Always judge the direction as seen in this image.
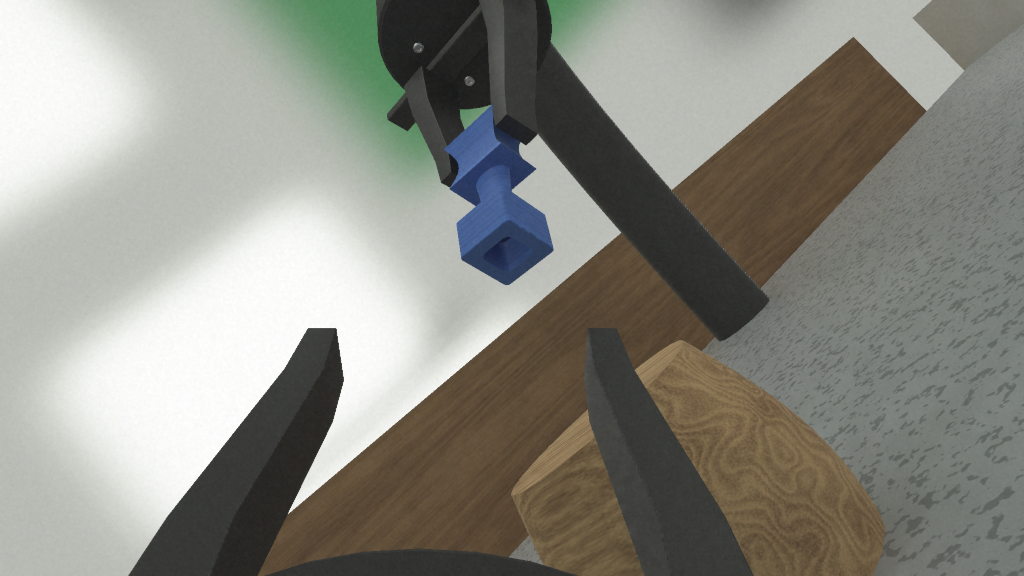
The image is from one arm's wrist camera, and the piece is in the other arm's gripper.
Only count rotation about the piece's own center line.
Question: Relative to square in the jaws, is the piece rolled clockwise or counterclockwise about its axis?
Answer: clockwise
